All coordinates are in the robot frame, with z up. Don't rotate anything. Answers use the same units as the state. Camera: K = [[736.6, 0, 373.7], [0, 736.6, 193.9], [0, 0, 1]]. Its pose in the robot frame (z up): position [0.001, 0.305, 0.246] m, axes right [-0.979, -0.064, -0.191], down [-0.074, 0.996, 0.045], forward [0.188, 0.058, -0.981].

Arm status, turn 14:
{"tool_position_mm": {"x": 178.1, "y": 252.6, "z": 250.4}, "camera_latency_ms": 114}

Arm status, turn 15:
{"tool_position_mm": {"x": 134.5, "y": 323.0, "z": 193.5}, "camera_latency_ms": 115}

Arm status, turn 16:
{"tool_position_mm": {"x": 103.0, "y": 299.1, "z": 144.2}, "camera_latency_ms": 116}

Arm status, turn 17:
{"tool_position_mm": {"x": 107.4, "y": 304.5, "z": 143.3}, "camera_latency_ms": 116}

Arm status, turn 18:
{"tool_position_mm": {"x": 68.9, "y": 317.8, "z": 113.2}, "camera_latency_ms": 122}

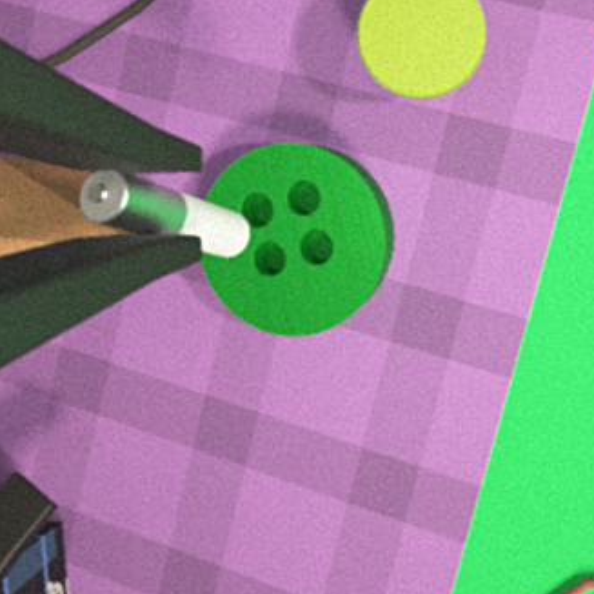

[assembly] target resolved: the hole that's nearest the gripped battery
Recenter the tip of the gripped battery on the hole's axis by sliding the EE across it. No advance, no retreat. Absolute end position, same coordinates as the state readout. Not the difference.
{"x": 71.1, "y": 312.7, "z": 113.2}
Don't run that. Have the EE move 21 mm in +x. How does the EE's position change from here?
{"x": 21.0, "y": 0.0, "z": 0.0}
